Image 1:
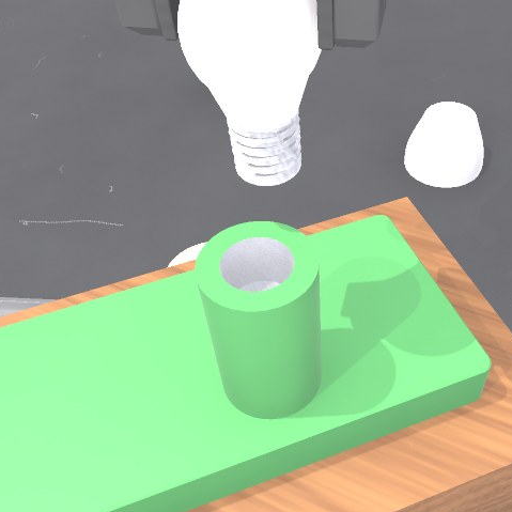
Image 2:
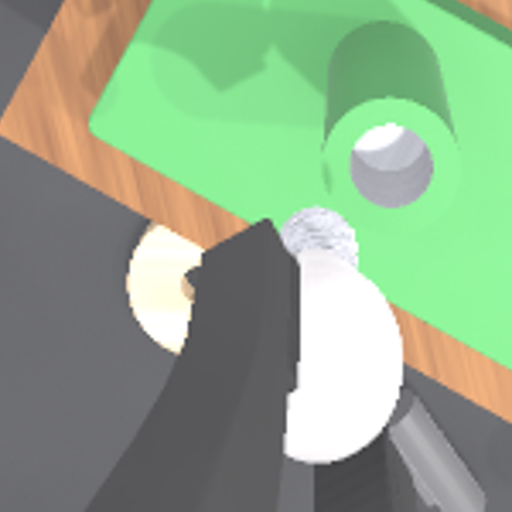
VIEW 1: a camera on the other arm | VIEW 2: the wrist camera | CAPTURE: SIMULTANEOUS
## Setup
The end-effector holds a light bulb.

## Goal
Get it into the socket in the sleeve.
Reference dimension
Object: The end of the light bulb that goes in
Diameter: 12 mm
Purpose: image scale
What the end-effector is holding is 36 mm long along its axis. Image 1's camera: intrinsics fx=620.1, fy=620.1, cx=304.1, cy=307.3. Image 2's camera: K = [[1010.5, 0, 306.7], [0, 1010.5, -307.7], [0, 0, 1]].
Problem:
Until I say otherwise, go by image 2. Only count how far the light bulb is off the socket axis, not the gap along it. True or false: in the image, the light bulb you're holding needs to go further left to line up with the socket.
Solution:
False
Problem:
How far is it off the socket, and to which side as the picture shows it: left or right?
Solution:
11.6 mm to the left
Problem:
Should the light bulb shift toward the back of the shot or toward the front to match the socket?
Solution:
Toward the front
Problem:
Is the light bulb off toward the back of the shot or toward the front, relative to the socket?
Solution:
Toward the back
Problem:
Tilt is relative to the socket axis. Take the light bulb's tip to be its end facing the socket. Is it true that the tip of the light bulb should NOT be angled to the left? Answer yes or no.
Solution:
yes
